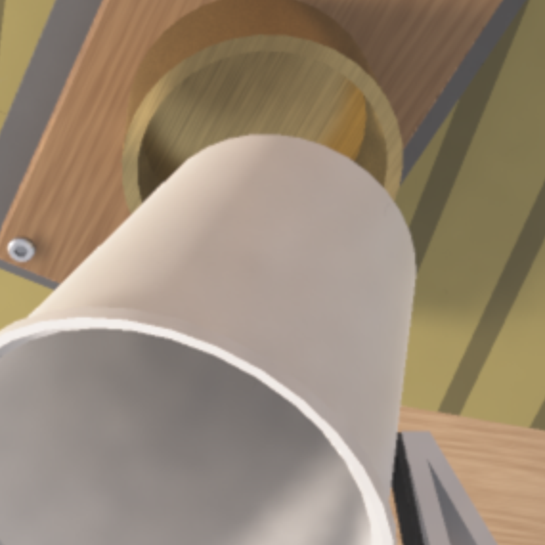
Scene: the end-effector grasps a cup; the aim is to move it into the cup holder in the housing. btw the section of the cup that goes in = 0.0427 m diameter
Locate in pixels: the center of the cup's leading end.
[277, 260]

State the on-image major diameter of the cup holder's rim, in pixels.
251

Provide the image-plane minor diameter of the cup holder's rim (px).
226

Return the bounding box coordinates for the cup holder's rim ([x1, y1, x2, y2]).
[137, 51, 386, 279]

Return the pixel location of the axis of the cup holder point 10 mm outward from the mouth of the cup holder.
[266, 197]

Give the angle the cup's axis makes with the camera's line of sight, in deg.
33

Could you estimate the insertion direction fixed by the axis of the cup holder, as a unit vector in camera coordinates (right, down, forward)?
[-0.01, -0.53, 0.85]

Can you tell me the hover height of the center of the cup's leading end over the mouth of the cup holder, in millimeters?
32

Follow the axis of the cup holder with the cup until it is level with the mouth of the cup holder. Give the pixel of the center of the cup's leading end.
[261, 174]

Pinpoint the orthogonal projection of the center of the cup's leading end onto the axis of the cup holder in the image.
[277, 260]

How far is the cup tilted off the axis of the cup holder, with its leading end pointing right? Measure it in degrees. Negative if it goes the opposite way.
19
